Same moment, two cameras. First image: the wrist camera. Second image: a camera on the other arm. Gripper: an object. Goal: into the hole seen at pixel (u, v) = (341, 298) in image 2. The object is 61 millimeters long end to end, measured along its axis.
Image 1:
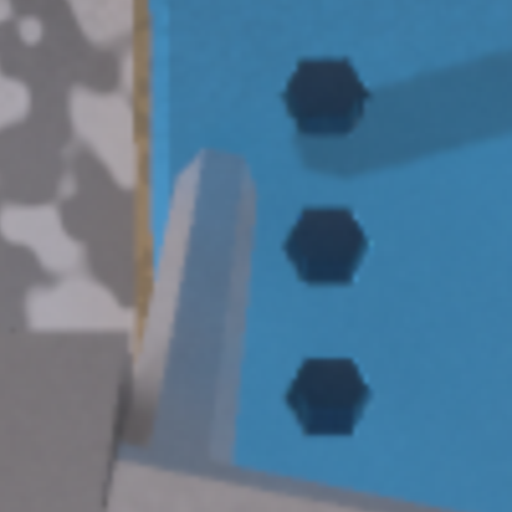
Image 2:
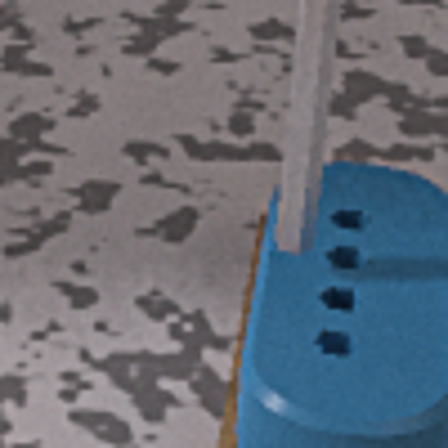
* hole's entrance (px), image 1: (327, 246)
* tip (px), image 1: (217, 185)
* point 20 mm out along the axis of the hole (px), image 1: (322, 341)
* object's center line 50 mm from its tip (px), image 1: (176, 450)
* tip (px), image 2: (293, 245)
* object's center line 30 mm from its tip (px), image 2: (319, 11)
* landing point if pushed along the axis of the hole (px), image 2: (291, 270)
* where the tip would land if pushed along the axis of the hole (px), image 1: (220, 172)
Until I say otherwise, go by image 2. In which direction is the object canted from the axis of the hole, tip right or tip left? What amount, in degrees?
left, 1°
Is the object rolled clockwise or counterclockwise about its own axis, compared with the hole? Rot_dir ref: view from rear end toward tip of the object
clockwise
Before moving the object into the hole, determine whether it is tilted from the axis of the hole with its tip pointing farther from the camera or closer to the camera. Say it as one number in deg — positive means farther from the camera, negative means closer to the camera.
0
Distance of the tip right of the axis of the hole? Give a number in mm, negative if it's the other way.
-6
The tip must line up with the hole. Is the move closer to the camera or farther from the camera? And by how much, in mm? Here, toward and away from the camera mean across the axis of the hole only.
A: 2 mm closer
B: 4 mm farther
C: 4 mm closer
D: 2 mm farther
C
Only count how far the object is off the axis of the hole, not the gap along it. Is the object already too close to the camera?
No
